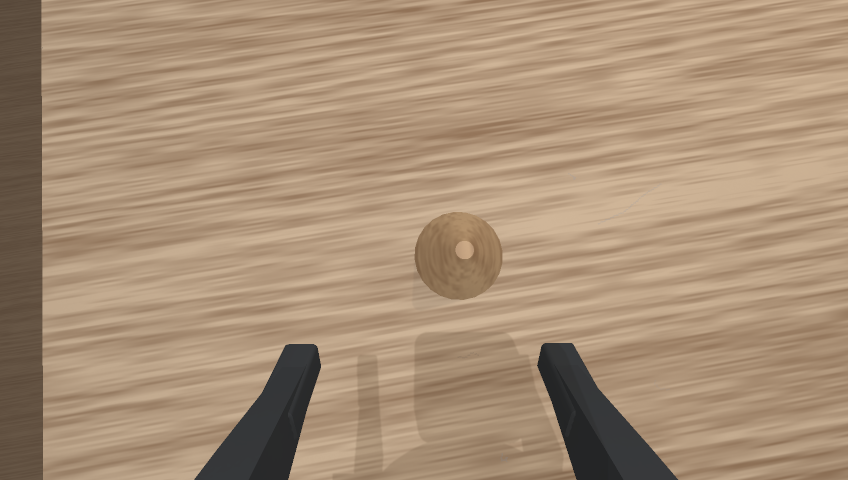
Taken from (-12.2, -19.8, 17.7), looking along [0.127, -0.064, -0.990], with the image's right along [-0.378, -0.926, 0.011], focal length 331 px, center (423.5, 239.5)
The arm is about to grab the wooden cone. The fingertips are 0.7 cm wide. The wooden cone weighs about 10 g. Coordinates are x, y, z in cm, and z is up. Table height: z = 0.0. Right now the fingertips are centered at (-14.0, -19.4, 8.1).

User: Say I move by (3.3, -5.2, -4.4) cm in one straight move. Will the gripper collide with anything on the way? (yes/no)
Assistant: no

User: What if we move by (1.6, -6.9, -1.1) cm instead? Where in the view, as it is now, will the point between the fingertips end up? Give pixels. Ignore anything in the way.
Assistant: (603, 220)

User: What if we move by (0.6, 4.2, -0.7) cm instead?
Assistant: (291, 387)

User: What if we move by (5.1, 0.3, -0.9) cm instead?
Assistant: (361, 201)

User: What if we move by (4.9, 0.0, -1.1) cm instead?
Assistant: (372, 206)

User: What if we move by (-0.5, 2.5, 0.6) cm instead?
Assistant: (345, 419)

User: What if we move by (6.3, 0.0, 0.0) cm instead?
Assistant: (350, 154)
